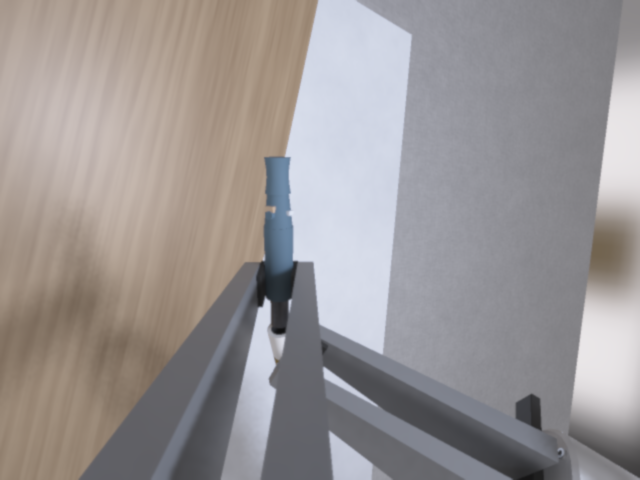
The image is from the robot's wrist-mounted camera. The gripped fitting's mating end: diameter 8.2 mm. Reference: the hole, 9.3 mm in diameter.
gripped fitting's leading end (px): (279, 324)
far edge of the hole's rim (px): (279, 321)
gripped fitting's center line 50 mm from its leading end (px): (278, 213)
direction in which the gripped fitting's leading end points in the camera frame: [-0.01, 0.97, 0.23]
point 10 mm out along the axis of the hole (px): (277, 310)
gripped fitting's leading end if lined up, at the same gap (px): (280, 324)
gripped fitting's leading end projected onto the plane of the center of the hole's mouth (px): (280, 327)

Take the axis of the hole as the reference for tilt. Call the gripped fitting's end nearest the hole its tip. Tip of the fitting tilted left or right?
Left

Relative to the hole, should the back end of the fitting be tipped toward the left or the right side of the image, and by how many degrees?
Toward the left side, 11 degrees

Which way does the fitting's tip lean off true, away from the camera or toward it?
Toward
